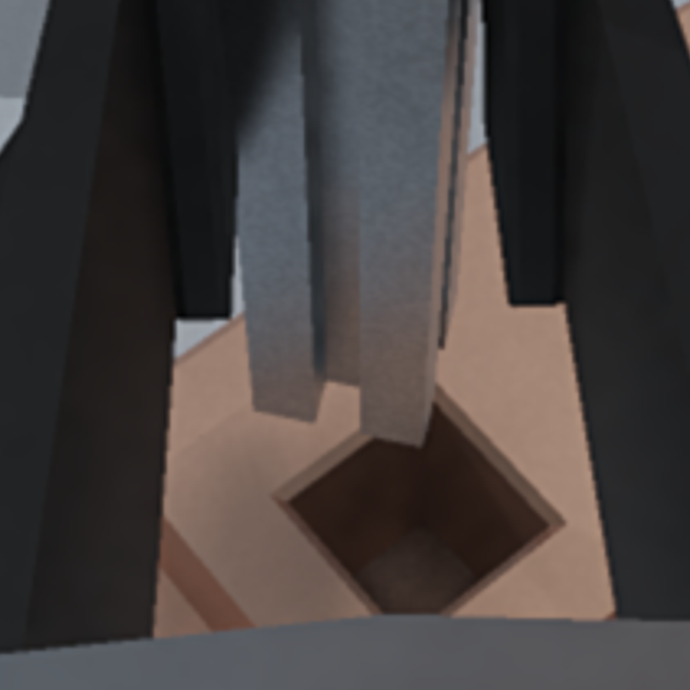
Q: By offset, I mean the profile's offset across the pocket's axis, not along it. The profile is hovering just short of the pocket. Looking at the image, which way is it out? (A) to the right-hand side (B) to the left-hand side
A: B
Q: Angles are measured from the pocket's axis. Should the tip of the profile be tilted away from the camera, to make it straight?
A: No
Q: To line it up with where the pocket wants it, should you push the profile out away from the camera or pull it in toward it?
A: Pull in
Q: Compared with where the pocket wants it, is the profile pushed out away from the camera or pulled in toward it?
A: Pushed out
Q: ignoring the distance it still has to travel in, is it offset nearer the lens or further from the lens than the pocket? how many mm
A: further from the lens, 4.5 mm
